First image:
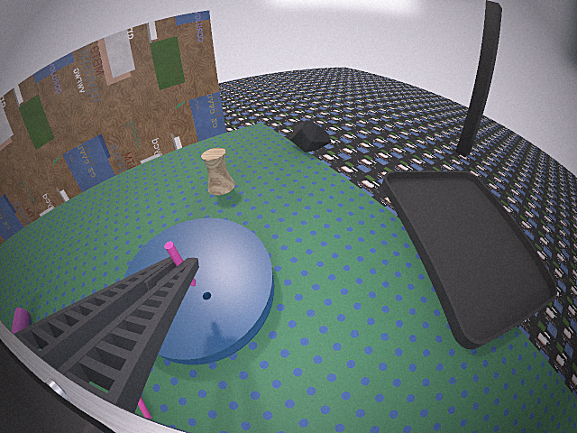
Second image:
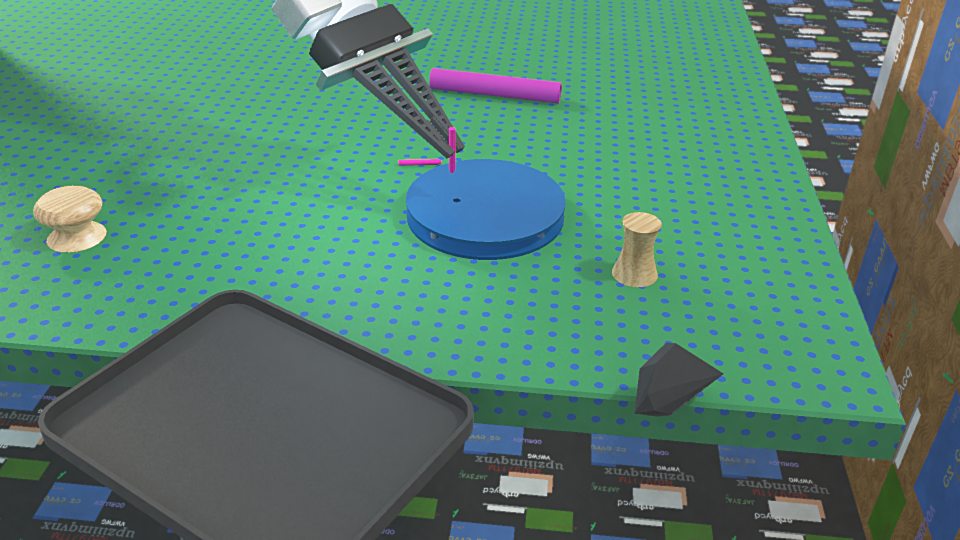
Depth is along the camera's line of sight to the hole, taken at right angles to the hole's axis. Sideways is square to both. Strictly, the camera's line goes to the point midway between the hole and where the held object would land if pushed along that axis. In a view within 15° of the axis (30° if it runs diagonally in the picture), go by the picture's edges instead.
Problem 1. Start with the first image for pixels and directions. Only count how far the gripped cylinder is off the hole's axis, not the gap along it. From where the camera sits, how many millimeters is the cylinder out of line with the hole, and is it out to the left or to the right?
2.6 mm, to the left
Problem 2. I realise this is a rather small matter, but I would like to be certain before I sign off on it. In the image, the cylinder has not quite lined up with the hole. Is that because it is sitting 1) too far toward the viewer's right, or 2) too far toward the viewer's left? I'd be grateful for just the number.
2
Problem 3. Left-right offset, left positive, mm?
2.6 mm
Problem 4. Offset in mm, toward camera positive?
3.0 mm
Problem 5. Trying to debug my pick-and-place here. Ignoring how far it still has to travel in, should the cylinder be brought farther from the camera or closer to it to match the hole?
Farther
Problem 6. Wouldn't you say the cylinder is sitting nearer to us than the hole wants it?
Yes
